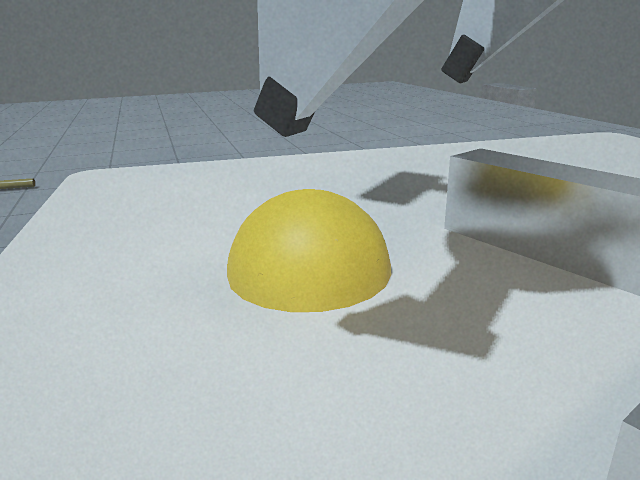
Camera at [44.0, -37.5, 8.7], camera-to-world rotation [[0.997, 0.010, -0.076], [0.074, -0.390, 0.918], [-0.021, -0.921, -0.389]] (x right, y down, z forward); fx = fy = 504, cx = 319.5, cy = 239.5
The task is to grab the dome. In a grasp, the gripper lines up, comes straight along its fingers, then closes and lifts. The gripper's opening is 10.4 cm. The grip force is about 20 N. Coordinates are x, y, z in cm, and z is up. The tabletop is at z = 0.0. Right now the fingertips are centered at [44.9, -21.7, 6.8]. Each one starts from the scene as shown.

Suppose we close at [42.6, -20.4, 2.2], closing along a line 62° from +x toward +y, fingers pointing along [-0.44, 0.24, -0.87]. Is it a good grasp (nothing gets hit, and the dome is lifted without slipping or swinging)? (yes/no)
no

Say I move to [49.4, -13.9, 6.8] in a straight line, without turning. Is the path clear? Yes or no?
Yes

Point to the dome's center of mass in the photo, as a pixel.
[308, 242]

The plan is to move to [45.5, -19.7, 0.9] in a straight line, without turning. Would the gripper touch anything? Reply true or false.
true
